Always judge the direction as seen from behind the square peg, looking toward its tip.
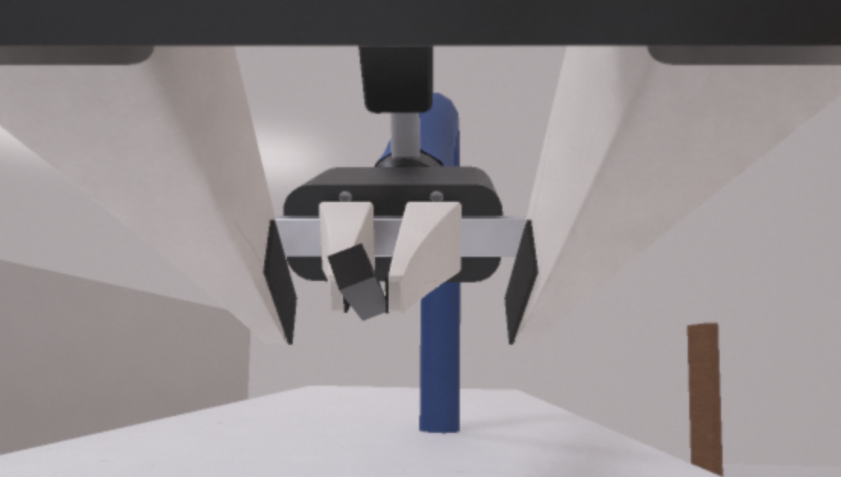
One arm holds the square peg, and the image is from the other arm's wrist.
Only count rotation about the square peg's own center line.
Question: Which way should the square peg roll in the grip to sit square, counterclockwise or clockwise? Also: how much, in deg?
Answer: counterclockwise, 22°
